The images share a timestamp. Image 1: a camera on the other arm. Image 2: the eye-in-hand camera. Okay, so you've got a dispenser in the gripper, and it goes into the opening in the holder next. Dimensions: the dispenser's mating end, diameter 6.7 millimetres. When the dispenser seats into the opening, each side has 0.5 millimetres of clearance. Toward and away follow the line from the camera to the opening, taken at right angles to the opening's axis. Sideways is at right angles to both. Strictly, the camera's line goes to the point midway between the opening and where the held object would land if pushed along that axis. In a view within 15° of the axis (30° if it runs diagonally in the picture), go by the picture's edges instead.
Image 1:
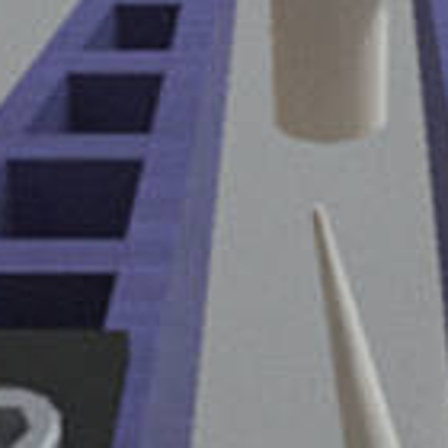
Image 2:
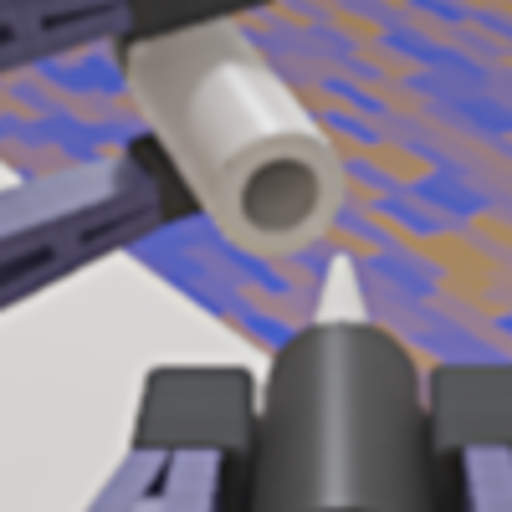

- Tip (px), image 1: (316,207)
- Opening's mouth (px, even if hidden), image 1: (329,121)
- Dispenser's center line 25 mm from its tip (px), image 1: (365,424)
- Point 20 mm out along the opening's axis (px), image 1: (333,281)
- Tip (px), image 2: (341,263)
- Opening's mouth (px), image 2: (280,195)
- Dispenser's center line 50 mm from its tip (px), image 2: (342,487)
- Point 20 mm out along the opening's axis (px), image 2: (351,294)
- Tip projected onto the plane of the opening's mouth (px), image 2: (301,208)
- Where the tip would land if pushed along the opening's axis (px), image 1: (314,114)
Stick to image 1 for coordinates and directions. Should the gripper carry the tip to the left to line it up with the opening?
No
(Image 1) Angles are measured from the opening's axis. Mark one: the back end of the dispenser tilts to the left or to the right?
right
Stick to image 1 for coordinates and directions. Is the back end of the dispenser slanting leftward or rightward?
It slants rightward.
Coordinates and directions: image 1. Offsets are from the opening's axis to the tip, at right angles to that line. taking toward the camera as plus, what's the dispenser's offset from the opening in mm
-1.8 mm
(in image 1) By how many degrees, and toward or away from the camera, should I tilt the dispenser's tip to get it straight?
18 degrees, toward the camera.
